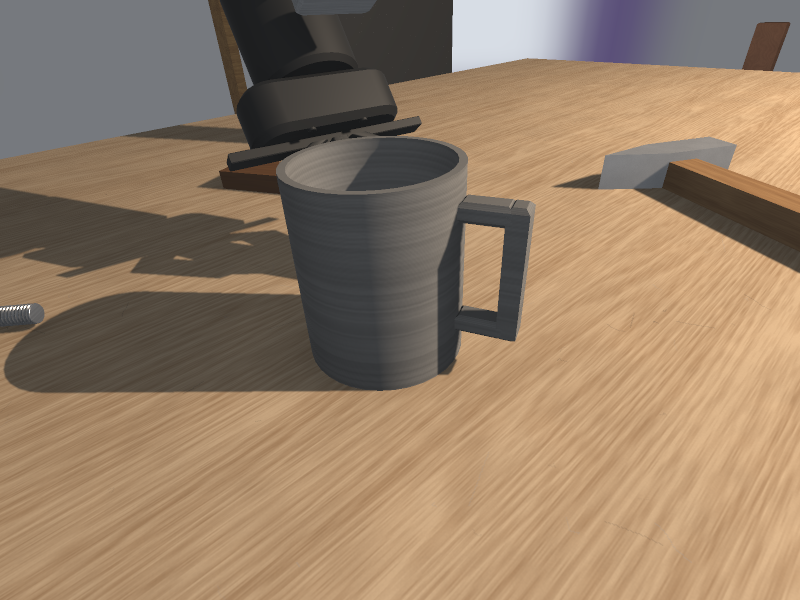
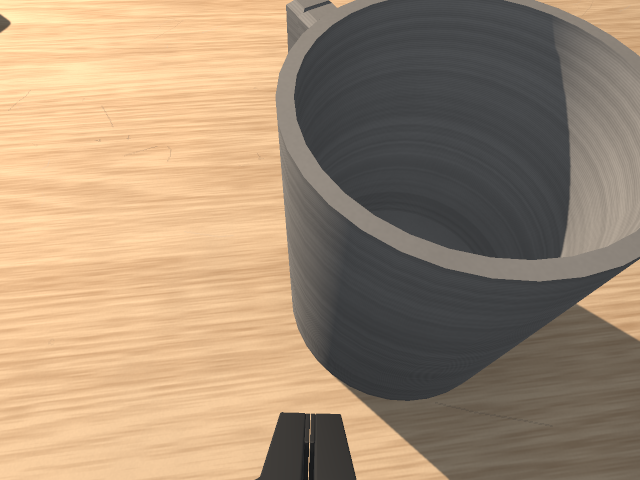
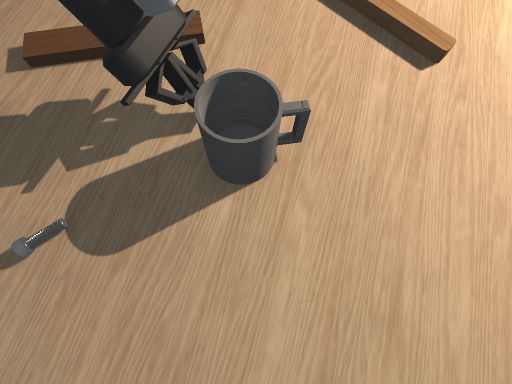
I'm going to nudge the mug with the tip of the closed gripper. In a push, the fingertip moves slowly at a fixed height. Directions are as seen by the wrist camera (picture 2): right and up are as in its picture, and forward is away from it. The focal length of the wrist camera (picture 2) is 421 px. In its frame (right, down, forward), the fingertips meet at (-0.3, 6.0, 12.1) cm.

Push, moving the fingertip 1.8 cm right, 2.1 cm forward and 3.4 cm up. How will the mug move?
It slides along with almost no turn.

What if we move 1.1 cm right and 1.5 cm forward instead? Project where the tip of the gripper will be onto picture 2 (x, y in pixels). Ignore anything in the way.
(343, 424)

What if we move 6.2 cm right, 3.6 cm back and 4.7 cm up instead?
(609, 302)

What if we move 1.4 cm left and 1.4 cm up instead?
(260, 397)
